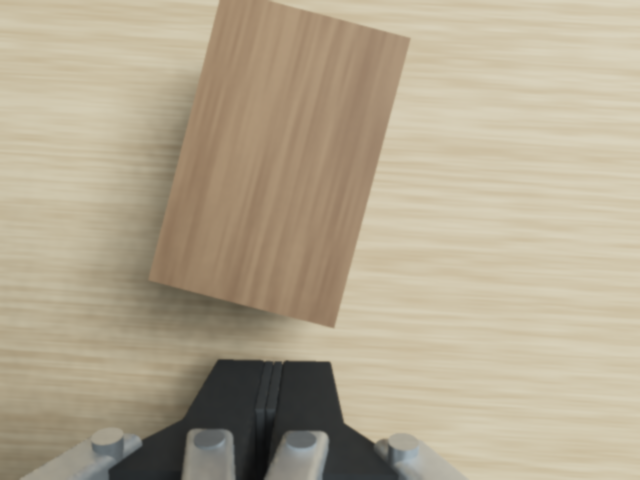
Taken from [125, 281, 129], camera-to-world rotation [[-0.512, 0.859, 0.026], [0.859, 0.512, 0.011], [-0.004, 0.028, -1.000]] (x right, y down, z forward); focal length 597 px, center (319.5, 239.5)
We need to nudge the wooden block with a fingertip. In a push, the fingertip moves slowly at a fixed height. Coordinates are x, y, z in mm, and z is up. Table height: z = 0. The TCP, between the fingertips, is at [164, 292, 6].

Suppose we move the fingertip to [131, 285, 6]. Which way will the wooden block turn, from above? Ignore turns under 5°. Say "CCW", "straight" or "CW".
CCW

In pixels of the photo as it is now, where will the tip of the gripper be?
[325, 257]

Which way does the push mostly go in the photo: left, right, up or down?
up
